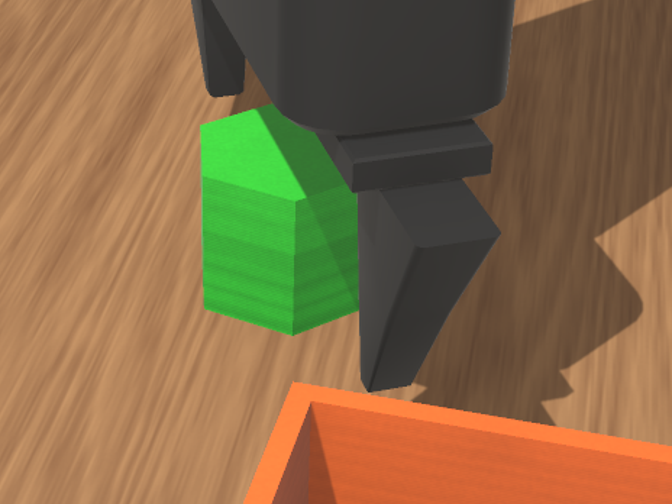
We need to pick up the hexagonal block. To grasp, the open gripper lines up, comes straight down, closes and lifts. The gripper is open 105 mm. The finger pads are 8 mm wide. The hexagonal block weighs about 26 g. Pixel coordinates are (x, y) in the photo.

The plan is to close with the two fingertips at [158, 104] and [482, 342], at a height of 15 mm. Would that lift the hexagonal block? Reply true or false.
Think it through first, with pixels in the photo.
Way in: clear.
The fingers overlap it by 15 mm from their tips.
Width at the pads: 33 mm
Once gripped, the pads press on it head-on.
Weight: about 26 g
Center of mass: [287, 215], 3 mm horizontally from the middle of where it's gripped
The pads can hold that.
Answer: true
